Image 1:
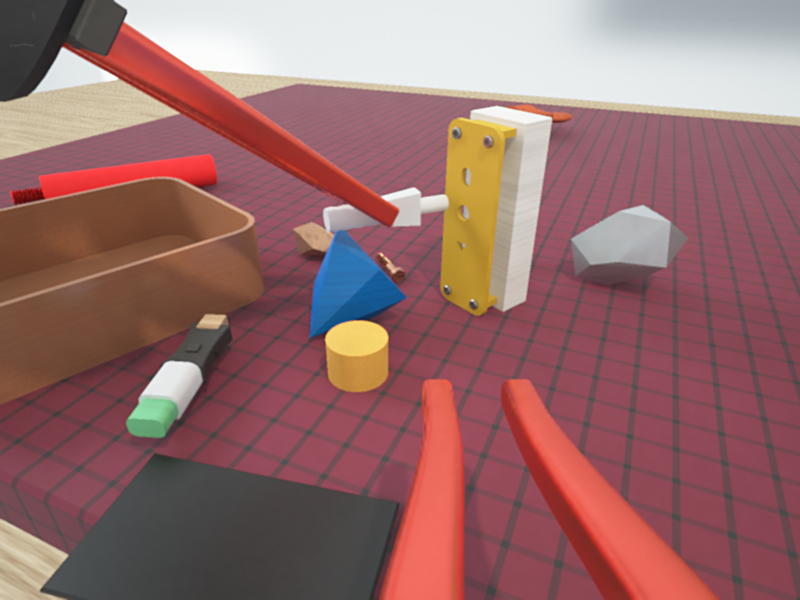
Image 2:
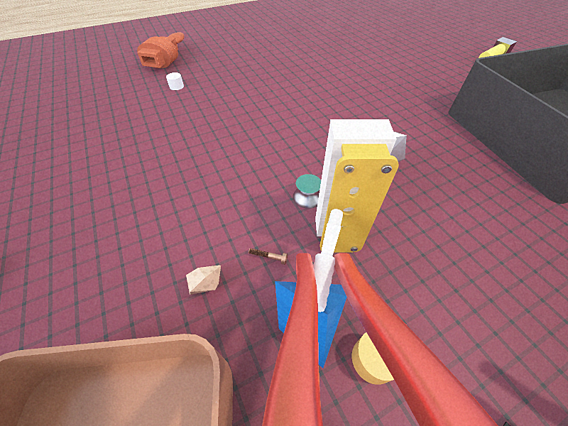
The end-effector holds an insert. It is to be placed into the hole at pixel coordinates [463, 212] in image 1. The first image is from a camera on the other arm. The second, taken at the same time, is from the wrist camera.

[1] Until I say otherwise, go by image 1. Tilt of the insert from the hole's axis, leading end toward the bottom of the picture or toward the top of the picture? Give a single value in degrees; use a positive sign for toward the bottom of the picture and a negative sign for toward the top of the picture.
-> +7
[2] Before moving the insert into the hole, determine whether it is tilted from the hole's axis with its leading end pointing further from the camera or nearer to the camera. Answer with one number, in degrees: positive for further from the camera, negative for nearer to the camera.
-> -16
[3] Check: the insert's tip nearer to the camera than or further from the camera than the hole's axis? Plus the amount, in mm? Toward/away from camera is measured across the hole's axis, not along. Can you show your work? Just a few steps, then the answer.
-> Image 1: leading end at (445, 202), hole at (463, 212)
Image 2: leading end at (337, 212), hole at (348, 211)
Let g be the gap along the axis, d the offset away from image 1's camera, and s the offset downward in image 1
s ≈ -6.6 mm
In image 1 it looks 6.0 mm out along the axis: 0.74 g + 0.68 d + 0.01 s = 6.0
In image 2 it looks -6.1 mm across the axis (right is positive): -0.98 d + 0.2 s = -6.1
Solving: g = 3.7 mm, d = 4.9 mm
So: further, 4.9 mm
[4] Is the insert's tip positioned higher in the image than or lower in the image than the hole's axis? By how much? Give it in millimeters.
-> higher, 6.6 mm
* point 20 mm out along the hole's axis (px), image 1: (428, 224)
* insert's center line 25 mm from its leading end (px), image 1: (391, 210)
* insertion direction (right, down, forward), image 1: [0.77, -0.32, 0.55]
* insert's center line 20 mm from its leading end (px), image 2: (329, 243)
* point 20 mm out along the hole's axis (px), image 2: (354, 242)
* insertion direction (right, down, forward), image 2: [0.00, -0.79, 0.61]
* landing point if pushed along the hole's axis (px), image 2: (336, 207)
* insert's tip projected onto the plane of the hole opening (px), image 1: (451, 200)
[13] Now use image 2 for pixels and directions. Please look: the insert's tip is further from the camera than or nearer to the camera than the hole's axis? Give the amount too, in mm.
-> nearer, 5.3 mm
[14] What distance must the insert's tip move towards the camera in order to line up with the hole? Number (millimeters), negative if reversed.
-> -5.3
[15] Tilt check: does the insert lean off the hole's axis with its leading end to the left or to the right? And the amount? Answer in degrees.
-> right, 17°
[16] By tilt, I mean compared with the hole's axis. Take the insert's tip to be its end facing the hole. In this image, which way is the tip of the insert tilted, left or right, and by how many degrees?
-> Right, 17 degrees
